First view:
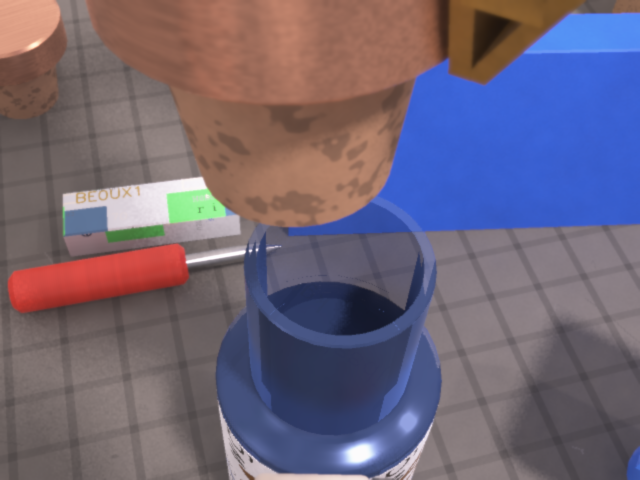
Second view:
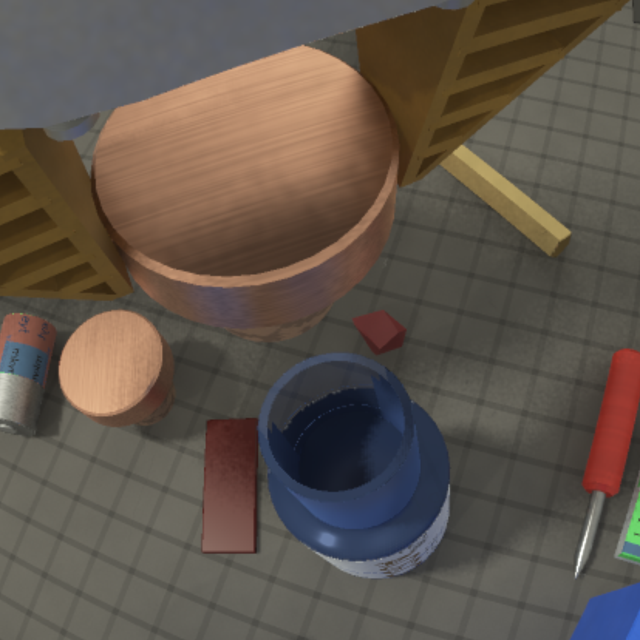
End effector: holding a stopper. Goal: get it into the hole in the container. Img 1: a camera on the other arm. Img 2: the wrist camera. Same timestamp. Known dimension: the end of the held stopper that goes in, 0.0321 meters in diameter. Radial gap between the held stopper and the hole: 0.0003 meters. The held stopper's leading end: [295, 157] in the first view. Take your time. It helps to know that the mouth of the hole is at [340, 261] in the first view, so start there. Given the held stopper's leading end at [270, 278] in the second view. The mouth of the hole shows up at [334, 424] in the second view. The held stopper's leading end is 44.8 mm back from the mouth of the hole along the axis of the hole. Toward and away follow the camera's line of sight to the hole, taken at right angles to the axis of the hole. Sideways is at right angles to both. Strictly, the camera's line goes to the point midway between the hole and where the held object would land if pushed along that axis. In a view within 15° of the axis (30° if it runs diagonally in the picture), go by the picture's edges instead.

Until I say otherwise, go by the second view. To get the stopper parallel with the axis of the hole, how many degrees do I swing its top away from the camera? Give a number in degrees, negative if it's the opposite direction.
4.0
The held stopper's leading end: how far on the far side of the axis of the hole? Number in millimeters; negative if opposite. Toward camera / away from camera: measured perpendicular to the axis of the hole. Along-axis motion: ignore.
16.3
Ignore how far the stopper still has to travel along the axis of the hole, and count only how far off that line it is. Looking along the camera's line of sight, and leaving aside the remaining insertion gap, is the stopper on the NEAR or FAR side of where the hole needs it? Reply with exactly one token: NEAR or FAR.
FAR
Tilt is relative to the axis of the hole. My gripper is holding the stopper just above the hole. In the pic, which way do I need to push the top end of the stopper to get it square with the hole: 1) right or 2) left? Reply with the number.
2
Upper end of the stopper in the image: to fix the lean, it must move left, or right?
left
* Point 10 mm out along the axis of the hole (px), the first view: [343, 230]
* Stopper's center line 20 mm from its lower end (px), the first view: [290, 32]
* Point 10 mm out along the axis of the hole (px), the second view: [328, 411]
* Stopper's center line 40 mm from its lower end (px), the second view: [241, 146]
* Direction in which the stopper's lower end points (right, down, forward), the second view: [0.00, 0.48, 0.88]
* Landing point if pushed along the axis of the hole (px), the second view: [311, 366]
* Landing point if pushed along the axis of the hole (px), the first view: [292, 320]
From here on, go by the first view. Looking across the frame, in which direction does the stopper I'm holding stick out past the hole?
To the left.
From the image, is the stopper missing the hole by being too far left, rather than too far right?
Yes
